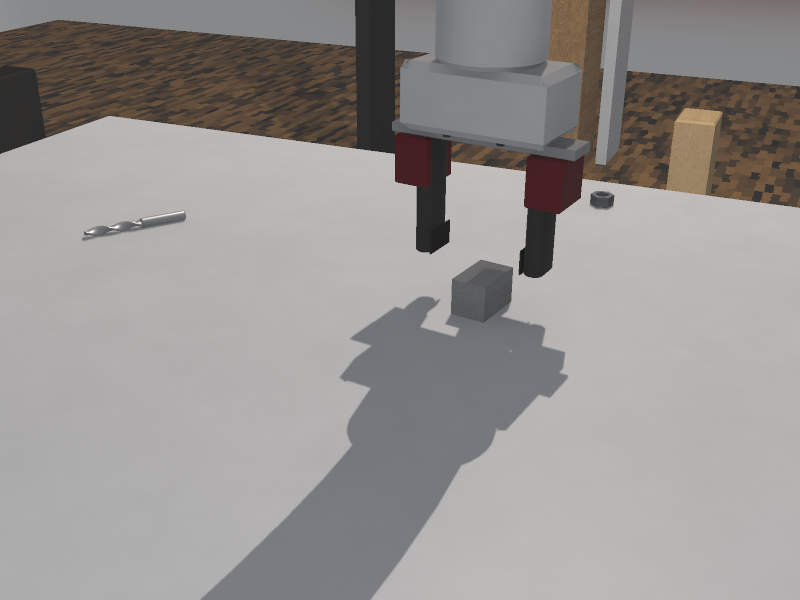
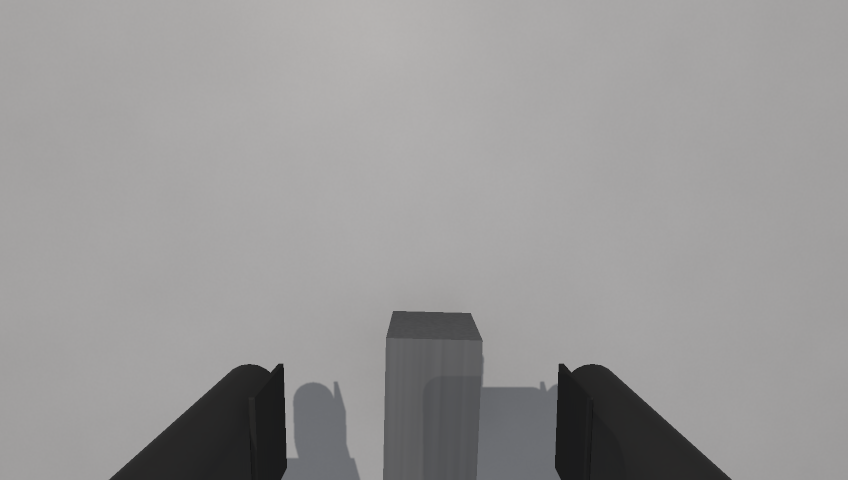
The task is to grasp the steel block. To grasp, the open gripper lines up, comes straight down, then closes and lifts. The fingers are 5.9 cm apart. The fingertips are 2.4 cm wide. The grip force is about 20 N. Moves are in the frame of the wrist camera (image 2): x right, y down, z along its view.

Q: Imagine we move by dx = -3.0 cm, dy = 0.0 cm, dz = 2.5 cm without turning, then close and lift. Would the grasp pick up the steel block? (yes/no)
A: no
